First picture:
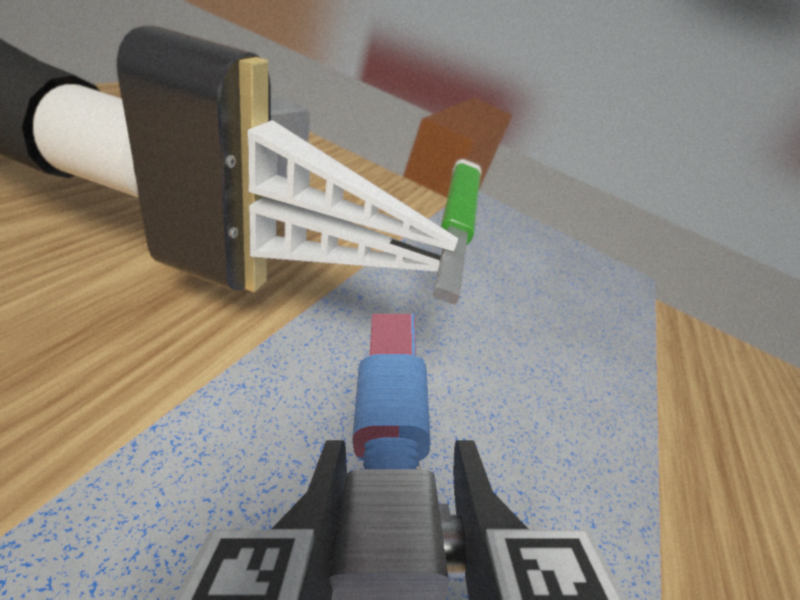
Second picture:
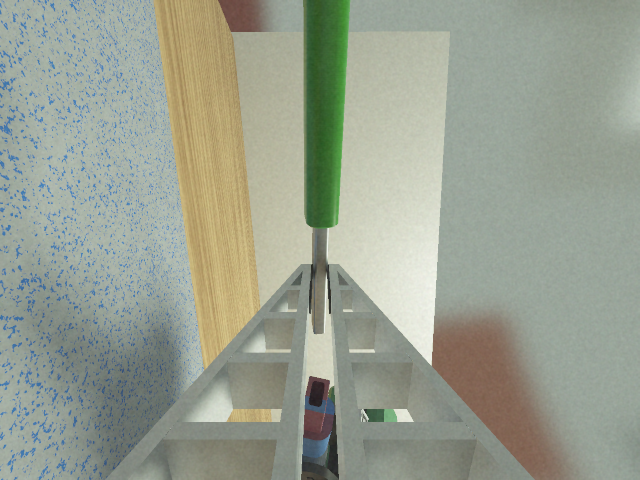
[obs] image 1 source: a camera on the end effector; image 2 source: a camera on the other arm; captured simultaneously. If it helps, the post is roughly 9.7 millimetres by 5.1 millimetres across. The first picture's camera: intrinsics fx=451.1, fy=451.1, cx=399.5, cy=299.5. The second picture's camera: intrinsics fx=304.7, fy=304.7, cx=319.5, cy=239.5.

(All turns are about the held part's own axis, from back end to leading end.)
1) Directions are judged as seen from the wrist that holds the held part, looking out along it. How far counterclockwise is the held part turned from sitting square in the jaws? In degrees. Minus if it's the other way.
0
